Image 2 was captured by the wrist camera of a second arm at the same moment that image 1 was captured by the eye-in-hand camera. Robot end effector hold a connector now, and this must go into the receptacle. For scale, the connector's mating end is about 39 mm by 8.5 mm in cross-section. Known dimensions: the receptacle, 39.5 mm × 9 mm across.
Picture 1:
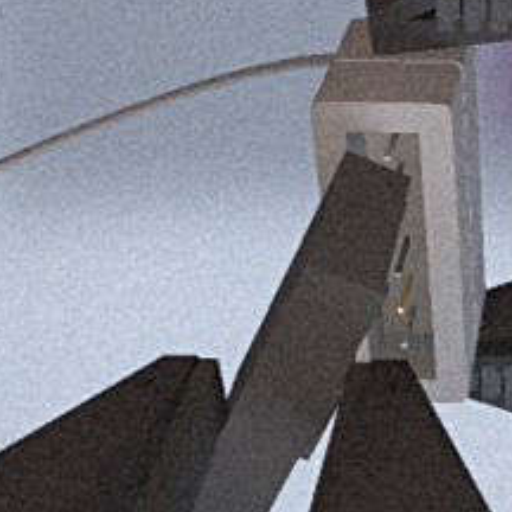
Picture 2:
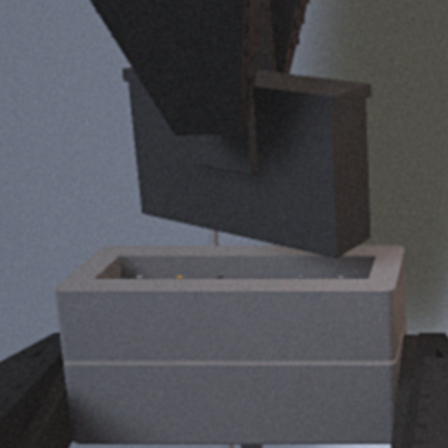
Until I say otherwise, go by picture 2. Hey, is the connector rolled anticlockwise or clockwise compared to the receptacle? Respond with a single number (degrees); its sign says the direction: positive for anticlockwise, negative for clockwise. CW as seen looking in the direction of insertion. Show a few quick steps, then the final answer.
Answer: Across its leading end, its midline runs from (161, 206) to (354, 249)
Matched to the receptacle, that would run from (128, 226) to (376, 226)
So it's rolled about 27° clockwise
Answer: -27
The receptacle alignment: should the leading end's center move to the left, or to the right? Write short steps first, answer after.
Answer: Leading end at (252, 226), receptacle at (239, 267)
Gap along the axis ≈ 3.1 mm
Pushed straight in, it lands at (253, 245)
Its miss has a component of 15.4 px to the right
Scale that way ≈ 6.79 px/mm
Offset = 15.4 / 6.79 = 2.3 mm
Answer: Left
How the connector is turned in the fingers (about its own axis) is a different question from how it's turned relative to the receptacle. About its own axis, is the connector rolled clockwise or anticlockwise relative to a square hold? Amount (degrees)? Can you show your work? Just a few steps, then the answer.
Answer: Across its leading end, its midline runs from (161, 206) to (354, 249)
Square in the fingers, that would run from (128, 226) to (376, 226)
So it's rolled about 27° clockwise
Answer: Clockwise, 27°
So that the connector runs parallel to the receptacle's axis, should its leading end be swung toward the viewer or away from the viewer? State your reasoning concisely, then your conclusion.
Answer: Leading end at (252, 226)
10 mm back along its center line: (248, 166)
If it were straight, that would be at (248, 165)
The difference has a component of 0.5 px toward the viewer
At about 1.73 px/mm, that's 0.5 / 1.73 = 0.3 mm
Its back end leans asin(0.3 / 10) = 2° that way, so its leading end points away from the viewer
Answer: Toward
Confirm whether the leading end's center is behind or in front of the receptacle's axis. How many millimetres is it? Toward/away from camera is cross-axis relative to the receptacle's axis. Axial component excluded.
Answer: Behind, 8.6 mm
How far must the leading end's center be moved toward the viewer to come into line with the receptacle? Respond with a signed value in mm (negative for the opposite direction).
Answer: +8.6
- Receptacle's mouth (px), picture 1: (394, 263)
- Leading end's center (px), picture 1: (320, 277)
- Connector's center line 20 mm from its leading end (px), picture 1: (286, 385)
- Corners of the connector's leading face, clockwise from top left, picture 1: (346, 148), (411, 175), (297, 392), (237, 370)
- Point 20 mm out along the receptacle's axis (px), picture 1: (364, 367)
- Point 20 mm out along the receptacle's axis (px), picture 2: (230, 136)
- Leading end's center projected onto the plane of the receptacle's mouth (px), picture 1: (325, 263)
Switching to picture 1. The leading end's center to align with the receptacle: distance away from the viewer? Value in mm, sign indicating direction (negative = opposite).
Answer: -3.1
